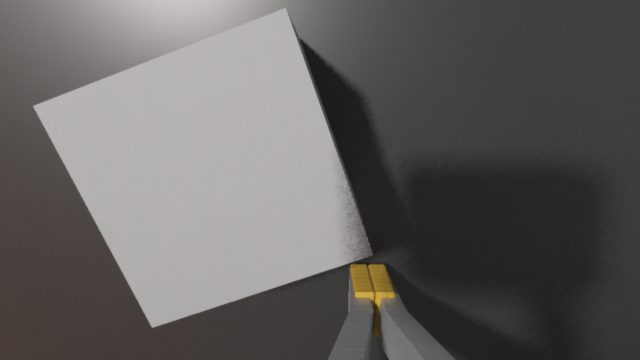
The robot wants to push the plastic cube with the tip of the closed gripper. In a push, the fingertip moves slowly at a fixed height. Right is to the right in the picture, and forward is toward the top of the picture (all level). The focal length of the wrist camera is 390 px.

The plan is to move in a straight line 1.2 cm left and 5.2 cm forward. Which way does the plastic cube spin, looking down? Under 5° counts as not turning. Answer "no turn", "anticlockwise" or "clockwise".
anticlockwise

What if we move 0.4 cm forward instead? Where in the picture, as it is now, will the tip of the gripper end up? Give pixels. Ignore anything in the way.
[367, 273]

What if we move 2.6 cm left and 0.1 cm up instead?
[286, 285]

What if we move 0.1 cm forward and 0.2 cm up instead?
[367, 283]
